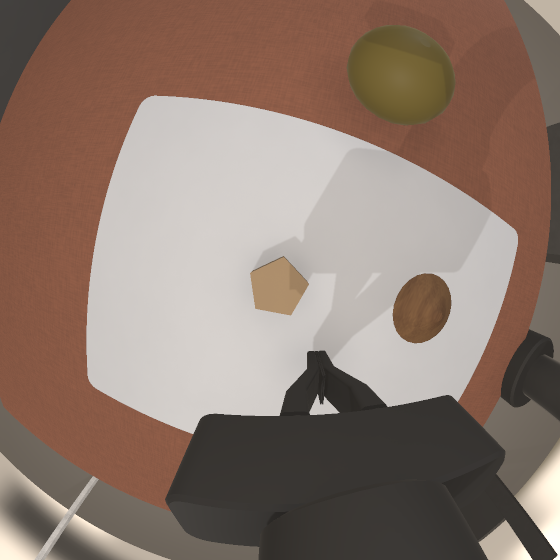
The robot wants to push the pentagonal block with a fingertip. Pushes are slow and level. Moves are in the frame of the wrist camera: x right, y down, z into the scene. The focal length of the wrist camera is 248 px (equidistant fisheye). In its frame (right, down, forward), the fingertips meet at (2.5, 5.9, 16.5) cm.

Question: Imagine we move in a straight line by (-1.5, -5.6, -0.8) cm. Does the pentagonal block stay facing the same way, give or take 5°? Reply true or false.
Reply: false

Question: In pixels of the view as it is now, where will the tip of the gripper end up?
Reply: (296, 284)

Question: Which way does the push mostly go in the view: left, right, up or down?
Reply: up

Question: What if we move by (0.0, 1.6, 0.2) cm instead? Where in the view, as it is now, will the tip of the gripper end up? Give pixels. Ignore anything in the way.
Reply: (314, 384)
